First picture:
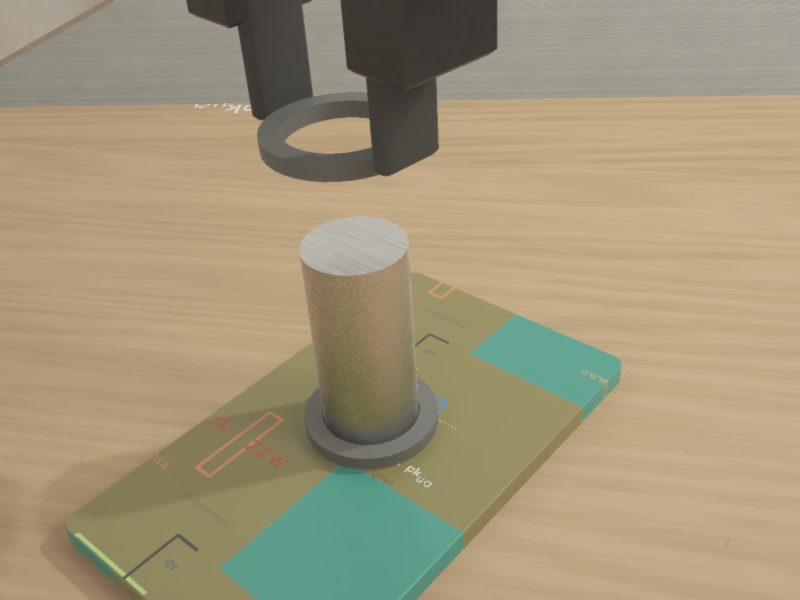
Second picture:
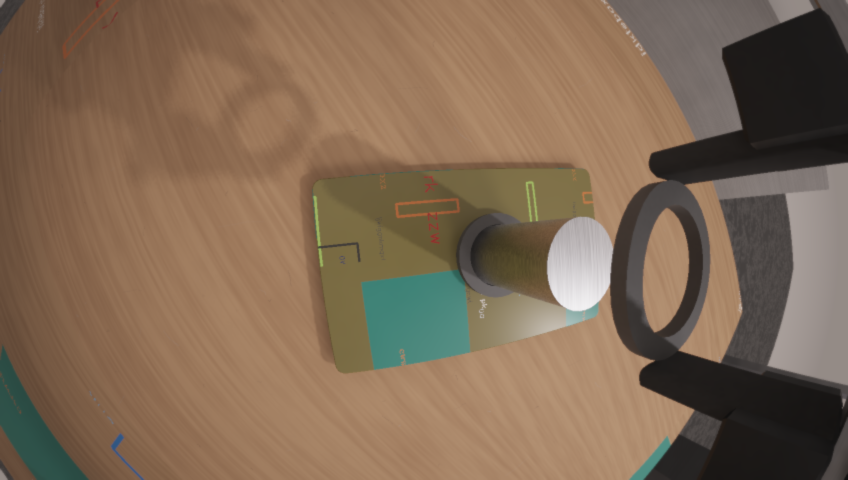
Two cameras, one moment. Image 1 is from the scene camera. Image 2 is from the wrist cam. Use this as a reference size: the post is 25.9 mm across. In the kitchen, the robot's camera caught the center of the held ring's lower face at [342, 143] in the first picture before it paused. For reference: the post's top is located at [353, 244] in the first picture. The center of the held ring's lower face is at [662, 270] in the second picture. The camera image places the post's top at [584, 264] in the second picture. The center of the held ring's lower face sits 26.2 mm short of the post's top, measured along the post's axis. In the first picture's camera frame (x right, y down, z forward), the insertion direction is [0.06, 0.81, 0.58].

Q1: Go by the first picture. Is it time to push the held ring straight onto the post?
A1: Yes. It's lined up and straight, so guide it straight on.
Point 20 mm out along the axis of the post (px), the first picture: [346, 168]
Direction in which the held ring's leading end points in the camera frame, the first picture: [0.06, 0.81, 0.58]
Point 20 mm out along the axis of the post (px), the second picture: [640, 269]
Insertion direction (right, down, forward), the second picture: [-0.22, 0.00, 0.98]
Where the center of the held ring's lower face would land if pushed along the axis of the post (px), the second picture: [584, 263]
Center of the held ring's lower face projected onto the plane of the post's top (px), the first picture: [353, 244]
